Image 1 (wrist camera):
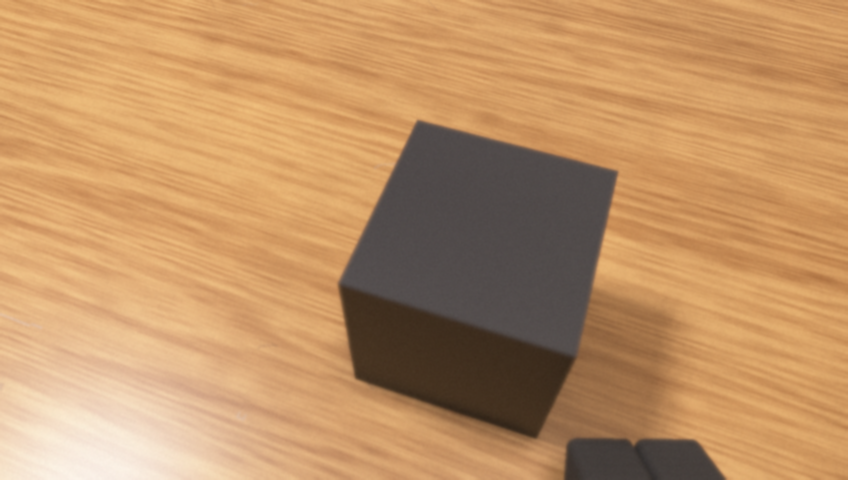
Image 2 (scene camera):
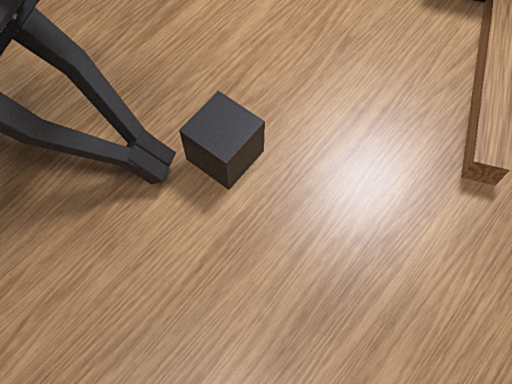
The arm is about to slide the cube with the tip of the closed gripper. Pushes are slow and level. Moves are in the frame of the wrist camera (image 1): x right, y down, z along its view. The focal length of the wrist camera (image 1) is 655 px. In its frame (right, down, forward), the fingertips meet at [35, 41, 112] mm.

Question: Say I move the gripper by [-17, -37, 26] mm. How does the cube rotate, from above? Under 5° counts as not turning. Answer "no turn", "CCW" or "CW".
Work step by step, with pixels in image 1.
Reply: The push goes from [629, 479] to [509, 256].
In image 1, it goes mostly up.
The center of mass is at [477, 282]. Projected to the push's height, it's at [473, 312].
The push's line passes right of the center of mass.
Pushing up, right of the center of mass, turns it counterclockwise.
Answer: CCW

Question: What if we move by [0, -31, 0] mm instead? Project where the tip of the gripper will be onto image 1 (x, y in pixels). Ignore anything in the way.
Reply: [629, 294]

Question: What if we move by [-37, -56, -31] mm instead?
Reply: [404, 117]

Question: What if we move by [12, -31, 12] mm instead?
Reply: [674, 289]
